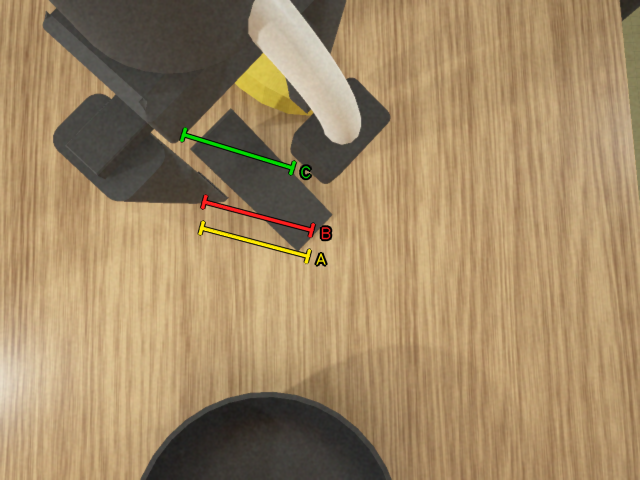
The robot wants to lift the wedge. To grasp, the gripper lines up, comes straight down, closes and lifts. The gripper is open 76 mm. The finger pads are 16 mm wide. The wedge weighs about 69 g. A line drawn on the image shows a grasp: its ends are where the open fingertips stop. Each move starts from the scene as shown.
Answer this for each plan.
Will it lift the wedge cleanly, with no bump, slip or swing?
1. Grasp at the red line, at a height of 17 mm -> No
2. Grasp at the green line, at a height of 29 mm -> No
